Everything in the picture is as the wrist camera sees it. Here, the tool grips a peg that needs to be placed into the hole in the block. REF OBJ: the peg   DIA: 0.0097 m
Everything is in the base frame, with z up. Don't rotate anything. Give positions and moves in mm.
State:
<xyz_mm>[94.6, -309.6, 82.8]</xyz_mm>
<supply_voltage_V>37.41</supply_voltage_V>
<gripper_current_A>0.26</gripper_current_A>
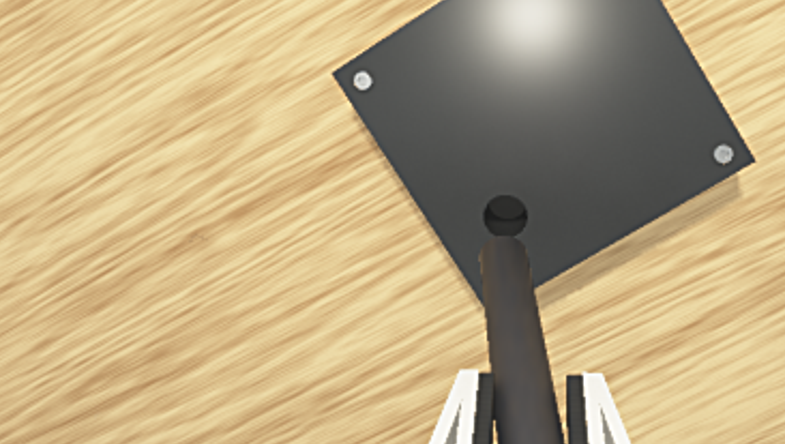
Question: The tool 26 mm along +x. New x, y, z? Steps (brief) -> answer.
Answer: Now at [94.6, -309.6, 82.8]
Move by [26.0, 0.0, 0.0]
x: 94.6 + 26.0 = 120.6
y: -309.6 + 0.0 = -309.6
z: 82.8 + 0.0 = 82.8
Answer: [120.6, -309.6, 82.8]
